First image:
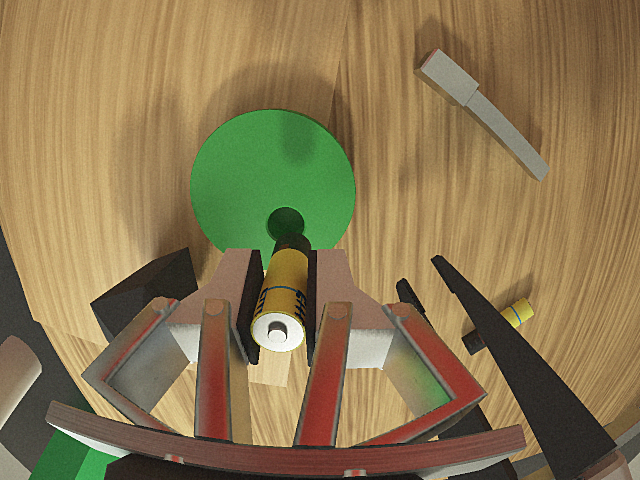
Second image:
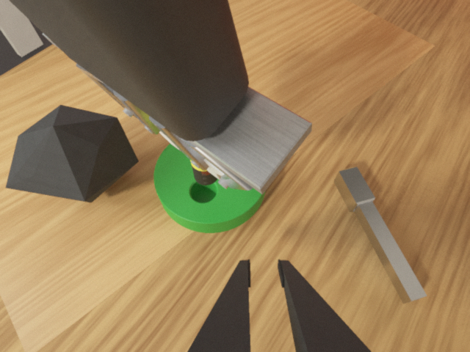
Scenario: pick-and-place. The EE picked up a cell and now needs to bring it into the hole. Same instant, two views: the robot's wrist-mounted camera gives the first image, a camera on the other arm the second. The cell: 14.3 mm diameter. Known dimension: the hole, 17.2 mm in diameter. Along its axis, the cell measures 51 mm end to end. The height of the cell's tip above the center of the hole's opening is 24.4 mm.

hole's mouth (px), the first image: (285, 225)
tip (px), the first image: (293, 248)
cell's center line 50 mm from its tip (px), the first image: (277, 333)
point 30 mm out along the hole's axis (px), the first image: (277, 255)
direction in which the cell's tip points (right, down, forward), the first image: [0.00, -0.39, 0.92]
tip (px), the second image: (206, 174)
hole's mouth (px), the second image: (203, 190)
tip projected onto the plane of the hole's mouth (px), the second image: (209, 195)
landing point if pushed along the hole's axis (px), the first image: (297, 225)
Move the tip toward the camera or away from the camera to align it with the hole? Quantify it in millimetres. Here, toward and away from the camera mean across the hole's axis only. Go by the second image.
away, 4 mm
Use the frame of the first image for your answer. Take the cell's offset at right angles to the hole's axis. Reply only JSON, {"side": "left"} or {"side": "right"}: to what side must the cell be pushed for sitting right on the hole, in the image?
{"side": "left"}
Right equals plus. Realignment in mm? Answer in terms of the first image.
-5 mm
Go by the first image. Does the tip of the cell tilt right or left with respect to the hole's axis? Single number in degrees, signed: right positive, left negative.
0
